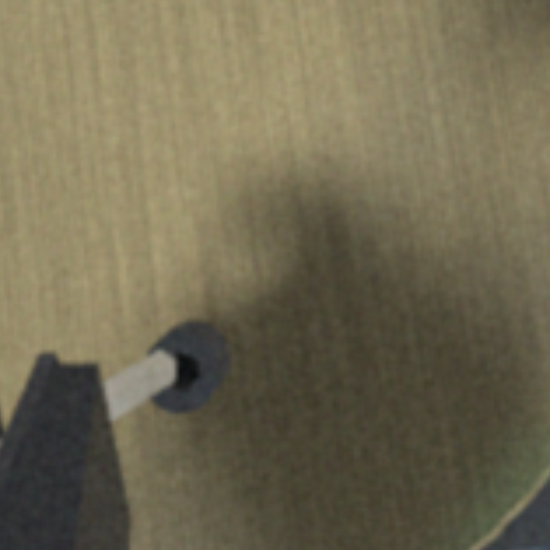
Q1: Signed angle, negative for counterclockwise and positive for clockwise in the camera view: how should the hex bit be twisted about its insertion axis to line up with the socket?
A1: -9°
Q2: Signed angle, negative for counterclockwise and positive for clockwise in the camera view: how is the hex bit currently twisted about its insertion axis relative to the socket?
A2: 9°
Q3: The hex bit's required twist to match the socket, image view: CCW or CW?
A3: CCW
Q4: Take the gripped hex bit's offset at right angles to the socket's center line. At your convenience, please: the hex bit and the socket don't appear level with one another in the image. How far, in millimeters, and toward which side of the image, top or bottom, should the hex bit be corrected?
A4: Toward the bottom, 3.1 mm
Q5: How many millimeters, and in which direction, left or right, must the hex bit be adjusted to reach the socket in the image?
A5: 0.7 mm, left
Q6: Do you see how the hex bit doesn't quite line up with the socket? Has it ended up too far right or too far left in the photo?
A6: It's ended up too far right.
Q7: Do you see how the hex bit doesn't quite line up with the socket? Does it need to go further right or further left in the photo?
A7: It needs to go further left.
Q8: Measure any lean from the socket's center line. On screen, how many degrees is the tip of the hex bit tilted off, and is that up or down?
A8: 5°, down
